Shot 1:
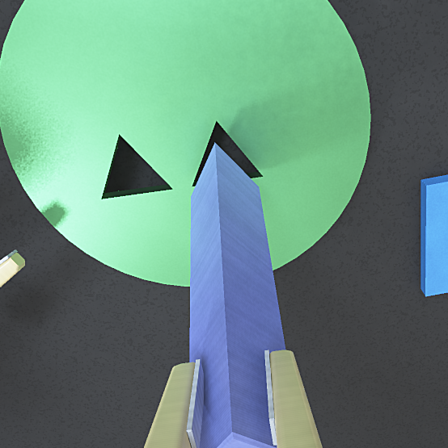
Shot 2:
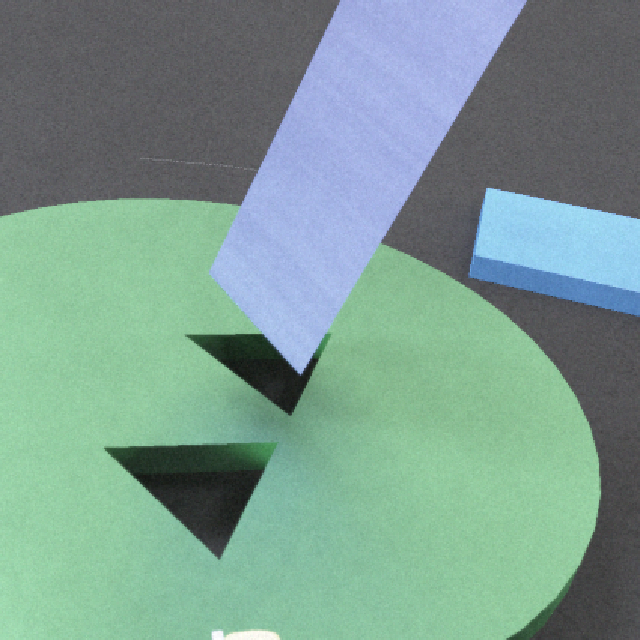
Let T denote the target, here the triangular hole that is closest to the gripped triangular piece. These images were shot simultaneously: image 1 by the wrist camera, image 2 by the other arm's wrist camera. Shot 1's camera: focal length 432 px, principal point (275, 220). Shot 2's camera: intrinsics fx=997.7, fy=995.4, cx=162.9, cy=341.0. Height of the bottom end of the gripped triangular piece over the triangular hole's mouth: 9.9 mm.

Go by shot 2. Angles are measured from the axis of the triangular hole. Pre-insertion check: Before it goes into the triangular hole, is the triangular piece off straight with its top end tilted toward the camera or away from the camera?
Its top end is tilted 2.1° toward the camera.
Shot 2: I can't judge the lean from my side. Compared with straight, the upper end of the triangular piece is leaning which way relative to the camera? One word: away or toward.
toward
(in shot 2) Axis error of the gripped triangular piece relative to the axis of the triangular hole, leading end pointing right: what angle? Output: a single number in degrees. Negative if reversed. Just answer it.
-16.1
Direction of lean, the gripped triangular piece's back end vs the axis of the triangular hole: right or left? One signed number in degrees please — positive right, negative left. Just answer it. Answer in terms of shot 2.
16.1
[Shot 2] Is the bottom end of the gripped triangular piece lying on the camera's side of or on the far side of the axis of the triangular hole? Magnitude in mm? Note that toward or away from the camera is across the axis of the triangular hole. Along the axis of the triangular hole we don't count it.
1.1 mm to the camera's side
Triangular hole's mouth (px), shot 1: (224, 162)
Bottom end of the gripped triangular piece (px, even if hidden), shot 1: (221, 175)
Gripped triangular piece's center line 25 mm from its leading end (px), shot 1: (225, 221)
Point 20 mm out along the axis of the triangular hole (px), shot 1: (223, 182)
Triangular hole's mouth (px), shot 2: (268, 359)
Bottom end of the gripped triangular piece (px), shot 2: (281, 318)
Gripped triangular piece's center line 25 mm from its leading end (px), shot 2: (345, 205)
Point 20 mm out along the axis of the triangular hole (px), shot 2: (285, 265)
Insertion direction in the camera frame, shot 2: [-0.08, 0.82, 0.57]
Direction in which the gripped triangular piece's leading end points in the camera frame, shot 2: [-0.34, 0.72, 0.60]
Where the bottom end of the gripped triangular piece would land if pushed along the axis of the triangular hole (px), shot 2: (273, 363)
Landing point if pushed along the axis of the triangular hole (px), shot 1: (222, 165)
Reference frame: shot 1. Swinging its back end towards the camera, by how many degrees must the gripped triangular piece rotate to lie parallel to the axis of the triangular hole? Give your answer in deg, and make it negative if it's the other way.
15.5
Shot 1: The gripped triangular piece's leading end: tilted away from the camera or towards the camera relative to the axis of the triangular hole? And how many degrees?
15.5° towards
